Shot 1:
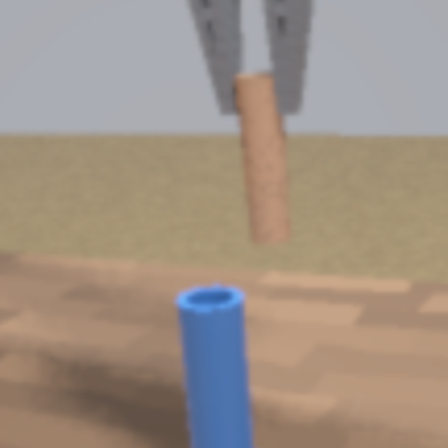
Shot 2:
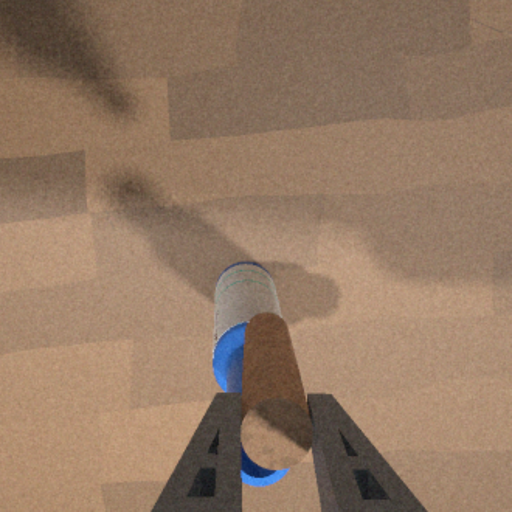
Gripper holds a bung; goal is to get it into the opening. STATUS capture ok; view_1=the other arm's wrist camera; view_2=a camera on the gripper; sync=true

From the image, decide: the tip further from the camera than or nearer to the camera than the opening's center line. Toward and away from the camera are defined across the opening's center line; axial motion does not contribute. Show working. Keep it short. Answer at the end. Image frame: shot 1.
Shot 1: tip at [270, 239], opening at [210, 297]
Shot 2: tip at [266, 334], opening at [259, 454]
Let g be the gap along the axis, d the offset away from shot 1's camera, and s the offset to the right in shot 1
s ≈ 16.4 mm
In shot 1 it looks 14.1 mm out along the axis: 0.94 g + 0.34 d - 0.01 s = 14.1
In shot 2 it looks -24.0 mm out along the axis: 0.51 g - 0.79 d - 0.35 s = -24.0
Solving: g = 5.5 mm, d = 26.7 mm
=> Further
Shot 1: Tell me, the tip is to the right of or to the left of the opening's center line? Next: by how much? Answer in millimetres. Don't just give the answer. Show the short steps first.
Tip at [270, 239], opening at [210, 297]
Gap along the axis ≈ 5.5 mm
Pushed straight in, it lands at [272, 258]
Its miss has a component of 64.5 px to the right
Scale that way ≈ 3.95 px/mm
Offset = 64.5 / 3.95 = 16.3 mm
=> Right, 16.3 mm
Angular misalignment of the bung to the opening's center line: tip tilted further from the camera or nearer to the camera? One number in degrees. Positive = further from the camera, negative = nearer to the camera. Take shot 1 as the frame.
-2
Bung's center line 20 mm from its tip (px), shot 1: [265, 166]
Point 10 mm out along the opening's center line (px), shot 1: [206, 258]
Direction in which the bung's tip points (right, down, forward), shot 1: [0.09, 0.97, 0.21]
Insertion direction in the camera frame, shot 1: [0.08, 0.97, 0.25]
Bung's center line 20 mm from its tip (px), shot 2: [270, 371]
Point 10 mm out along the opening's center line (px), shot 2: [262, 479]
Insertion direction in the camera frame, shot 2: [-0.02, -0.03, 1.00]
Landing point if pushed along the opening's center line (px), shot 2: [265, 325]
